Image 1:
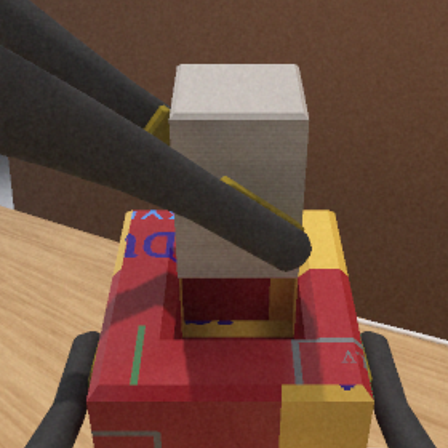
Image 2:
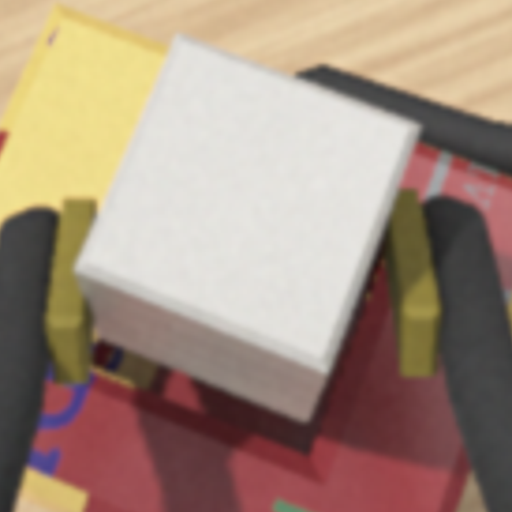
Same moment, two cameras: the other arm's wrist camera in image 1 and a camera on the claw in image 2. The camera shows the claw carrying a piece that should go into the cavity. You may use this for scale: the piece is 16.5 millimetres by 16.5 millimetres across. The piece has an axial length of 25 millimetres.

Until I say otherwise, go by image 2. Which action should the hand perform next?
It's lined up and straight, so push it straight in.
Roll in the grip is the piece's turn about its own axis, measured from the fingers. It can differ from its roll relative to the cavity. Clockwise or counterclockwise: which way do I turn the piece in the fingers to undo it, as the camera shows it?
counterclockwise
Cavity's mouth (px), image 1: (238, 289)
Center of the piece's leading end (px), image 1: (237, 246)
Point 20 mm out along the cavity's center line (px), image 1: (239, 174)
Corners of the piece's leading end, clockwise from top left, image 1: (187, 217), (286, 217), (293, 278), (182, 278)
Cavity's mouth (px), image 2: (242, 294)
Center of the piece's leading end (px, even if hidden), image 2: (242, 276)
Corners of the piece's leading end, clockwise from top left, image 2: (187, 148), (373, 221), (301, 412), (109, 333)
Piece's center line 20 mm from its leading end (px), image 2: (248, 212)
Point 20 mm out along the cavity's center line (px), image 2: (247, 237)
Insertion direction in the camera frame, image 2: [0.00, 0.34, 0.94]
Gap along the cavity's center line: 8.0 mm
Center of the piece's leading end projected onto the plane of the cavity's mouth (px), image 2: (241, 297)
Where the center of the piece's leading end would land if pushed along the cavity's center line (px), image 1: (237, 289)
